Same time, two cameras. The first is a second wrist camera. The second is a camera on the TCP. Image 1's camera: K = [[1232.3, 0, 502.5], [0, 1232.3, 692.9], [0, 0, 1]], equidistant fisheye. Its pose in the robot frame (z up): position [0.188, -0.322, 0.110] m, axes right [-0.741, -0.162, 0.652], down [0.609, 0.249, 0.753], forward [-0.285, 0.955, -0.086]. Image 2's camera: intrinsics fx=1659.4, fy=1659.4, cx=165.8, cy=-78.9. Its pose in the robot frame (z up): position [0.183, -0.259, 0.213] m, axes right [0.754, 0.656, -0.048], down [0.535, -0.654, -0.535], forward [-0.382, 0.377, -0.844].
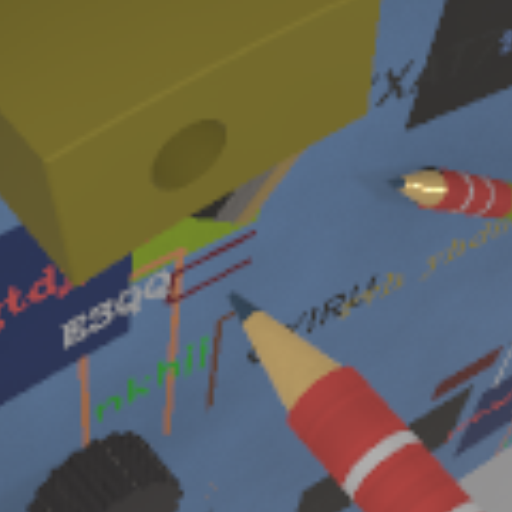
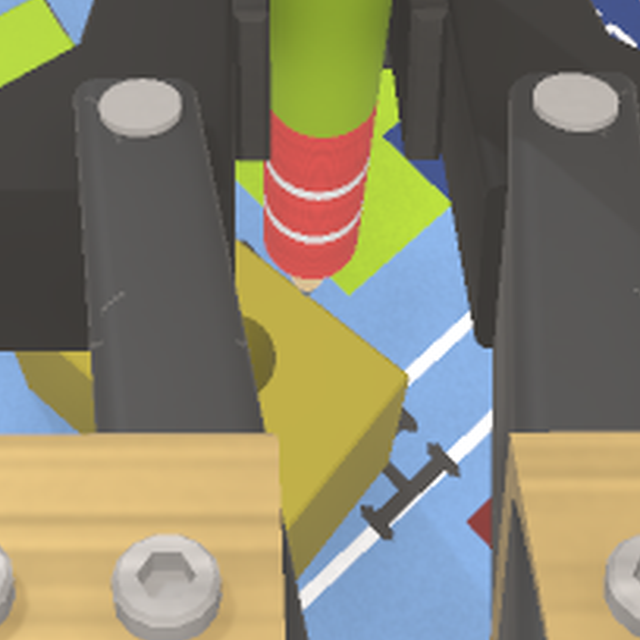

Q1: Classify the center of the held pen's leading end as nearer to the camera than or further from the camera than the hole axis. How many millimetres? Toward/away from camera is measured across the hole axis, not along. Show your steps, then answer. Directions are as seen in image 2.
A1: Image 2: leading end at (305, 292), hole at (230, 357)
Image 1: leading end at (231, 295), hole at (189, 155)
Let g be the gap along the axis, d the offset away from image 2's camera, and s the offset to the right in image 2
s ≈ 7.8 mm
In image 2 it looks 6.1 mm out along the axis: 0.3 g + 0.95 d - 0.07 s = 6.1
In image 1 it looks 14.0 mm out along the axis: 0.84 g + 0.53 d + 0.15 s = 14.0
Solving: g = 13.6 mm, d = 2.7 mm
Answer: Further, 2.7 mm

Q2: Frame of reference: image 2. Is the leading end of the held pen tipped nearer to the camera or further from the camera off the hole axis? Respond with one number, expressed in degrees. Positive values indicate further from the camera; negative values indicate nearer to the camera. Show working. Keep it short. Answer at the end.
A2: If it were straight, the held pen would be seen about 20° from end-on
It's seen about 20° from end-on
Its back end leans 20 - 20 = 0°
Answer: 0

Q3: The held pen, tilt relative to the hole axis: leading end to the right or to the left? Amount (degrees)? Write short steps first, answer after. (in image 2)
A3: Leading end at (305, 292)
50 mm back along its center line: (323, 64)
If it were straight, that would be at (320, 64)
The difference has a component of 2.8 px to the right
At about 13.17 px/mm, that's 2.8 / 13.17 = 0.2 mm
Its back end leans asin(0.2 / 50) = 0° that way
Answer: 0°

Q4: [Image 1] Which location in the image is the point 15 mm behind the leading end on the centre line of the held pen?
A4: (318, 393)

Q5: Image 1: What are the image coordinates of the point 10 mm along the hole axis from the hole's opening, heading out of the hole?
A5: (243, 213)

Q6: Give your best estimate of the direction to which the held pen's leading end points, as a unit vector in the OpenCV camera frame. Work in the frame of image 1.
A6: [-0.65, -0.76, 0.08]

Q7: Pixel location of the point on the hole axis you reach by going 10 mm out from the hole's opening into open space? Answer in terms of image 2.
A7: (229, 327)

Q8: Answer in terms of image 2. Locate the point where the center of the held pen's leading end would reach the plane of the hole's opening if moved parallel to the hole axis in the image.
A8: (303, 335)

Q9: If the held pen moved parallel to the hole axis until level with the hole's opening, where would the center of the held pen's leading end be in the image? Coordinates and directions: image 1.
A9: (158, 214)
